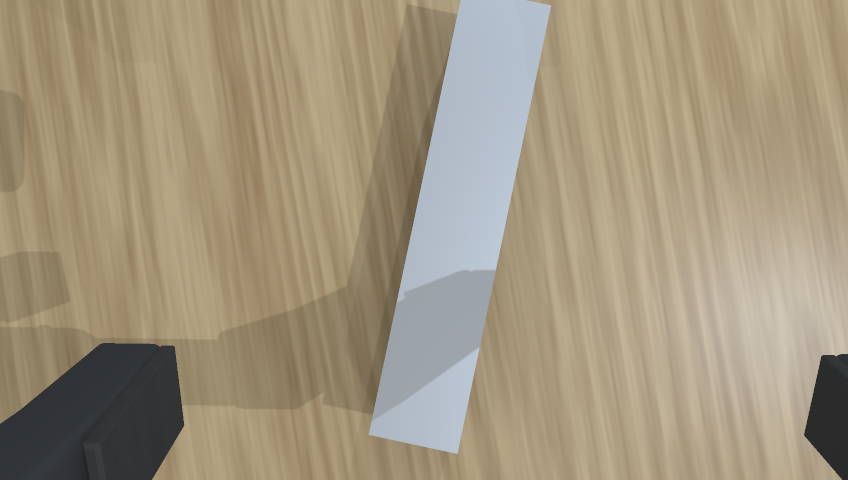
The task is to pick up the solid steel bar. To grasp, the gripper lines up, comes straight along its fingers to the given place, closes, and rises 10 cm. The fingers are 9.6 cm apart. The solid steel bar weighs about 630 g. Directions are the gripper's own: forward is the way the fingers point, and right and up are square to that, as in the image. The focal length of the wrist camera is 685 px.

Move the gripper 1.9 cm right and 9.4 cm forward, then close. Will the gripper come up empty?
No.
